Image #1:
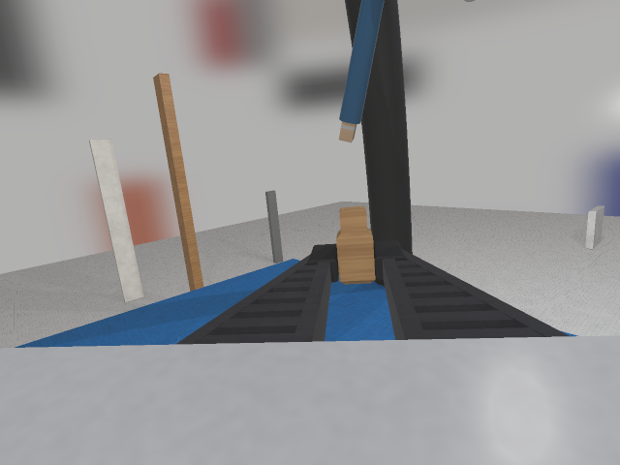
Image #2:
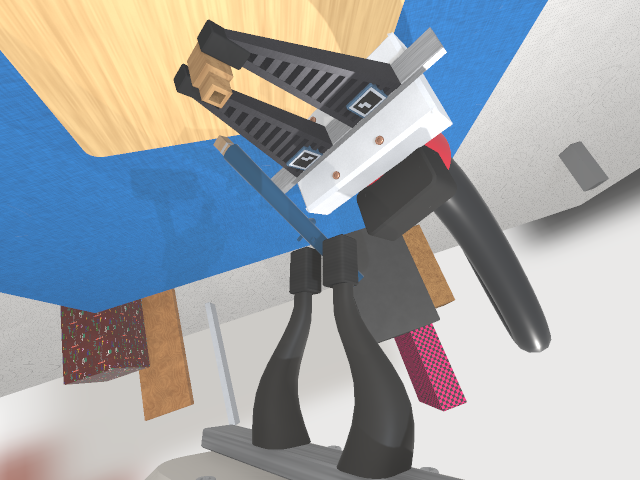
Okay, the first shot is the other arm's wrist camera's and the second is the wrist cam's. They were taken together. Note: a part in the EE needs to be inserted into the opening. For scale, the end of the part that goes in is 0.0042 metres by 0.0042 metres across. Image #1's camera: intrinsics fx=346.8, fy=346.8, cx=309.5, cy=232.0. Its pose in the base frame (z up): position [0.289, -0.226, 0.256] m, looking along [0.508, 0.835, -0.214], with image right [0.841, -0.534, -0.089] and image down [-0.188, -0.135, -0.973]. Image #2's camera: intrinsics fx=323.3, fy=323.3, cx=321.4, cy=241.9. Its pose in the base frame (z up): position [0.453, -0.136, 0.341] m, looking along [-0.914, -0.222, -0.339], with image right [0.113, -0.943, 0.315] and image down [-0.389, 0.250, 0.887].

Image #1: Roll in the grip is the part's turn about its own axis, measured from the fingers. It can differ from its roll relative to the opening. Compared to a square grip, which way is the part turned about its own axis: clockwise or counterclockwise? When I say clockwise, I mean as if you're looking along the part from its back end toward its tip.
clockwise

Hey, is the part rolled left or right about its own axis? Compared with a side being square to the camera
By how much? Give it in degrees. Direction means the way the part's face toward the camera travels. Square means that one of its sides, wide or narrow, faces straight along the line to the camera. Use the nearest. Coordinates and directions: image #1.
Hard to tell from this view: somewhere between 22° left and 13° right. A closer look or another angle would help.

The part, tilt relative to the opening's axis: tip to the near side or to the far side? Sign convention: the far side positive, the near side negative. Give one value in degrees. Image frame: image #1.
23

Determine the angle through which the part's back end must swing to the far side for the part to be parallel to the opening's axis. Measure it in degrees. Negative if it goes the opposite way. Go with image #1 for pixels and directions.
23

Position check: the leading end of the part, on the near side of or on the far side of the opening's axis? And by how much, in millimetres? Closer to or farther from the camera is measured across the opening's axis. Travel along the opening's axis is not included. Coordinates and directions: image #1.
3.2 mm to the far side

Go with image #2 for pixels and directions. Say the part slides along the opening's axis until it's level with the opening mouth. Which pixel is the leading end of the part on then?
[208, 95]

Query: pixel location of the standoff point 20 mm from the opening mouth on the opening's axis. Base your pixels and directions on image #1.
[348, 144]

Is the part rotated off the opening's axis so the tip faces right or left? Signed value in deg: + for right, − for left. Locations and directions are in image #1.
-14

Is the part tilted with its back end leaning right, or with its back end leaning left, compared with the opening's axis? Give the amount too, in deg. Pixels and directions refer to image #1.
14° right

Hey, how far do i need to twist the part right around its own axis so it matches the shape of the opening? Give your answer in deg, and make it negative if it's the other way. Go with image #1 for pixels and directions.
9

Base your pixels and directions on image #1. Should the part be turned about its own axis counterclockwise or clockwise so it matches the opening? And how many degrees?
9° counterclockwise

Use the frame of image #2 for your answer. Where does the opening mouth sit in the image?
[217, 97]

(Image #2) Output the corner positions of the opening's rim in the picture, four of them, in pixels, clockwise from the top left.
[214, 90], [226, 95], [219, 104], [208, 99]

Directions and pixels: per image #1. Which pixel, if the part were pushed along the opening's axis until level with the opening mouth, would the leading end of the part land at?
[350, 207]

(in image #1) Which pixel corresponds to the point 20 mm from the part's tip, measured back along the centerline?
[359, 71]

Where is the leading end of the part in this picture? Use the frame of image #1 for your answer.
[346, 139]

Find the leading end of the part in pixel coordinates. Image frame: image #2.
[220, 140]

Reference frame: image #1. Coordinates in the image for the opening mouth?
[352, 208]

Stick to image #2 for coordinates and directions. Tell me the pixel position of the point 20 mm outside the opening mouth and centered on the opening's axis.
[227, 138]

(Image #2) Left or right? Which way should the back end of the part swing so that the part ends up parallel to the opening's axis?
left

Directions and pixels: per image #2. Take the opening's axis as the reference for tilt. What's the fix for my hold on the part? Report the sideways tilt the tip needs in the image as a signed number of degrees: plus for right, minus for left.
27°

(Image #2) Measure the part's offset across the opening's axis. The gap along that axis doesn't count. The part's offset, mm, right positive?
-2.8 mm

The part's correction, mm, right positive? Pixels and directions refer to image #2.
2.8 mm
